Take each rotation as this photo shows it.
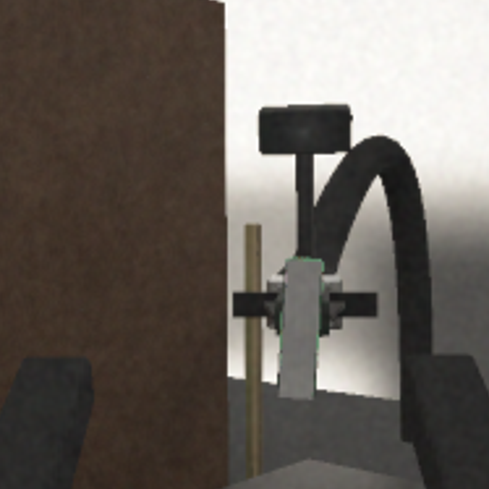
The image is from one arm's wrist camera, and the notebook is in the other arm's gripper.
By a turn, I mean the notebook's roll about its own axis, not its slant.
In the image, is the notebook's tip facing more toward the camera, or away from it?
Toward

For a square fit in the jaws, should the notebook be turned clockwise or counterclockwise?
Counterclockwise
